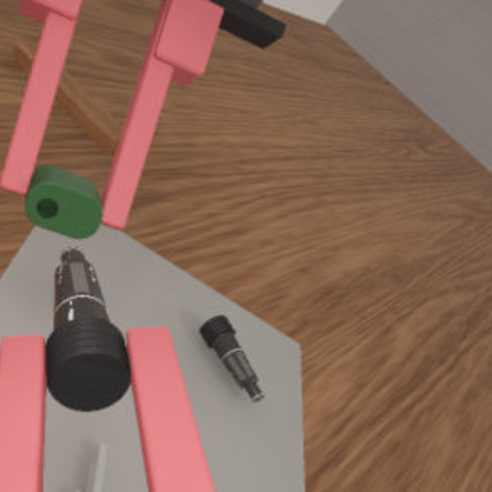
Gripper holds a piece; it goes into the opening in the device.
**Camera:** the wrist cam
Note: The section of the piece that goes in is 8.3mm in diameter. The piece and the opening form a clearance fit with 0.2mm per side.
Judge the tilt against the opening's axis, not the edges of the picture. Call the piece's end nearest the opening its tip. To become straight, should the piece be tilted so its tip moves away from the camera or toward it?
It should be tilted so its tip moves away from the camera.
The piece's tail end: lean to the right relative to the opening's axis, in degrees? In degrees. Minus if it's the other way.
1
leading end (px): (72, 257)
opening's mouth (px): (47, 208)
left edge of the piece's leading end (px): (60, 257)
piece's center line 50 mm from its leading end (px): (85, 350)
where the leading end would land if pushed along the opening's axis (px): (67, 207)
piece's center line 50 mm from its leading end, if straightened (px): (81, 343)
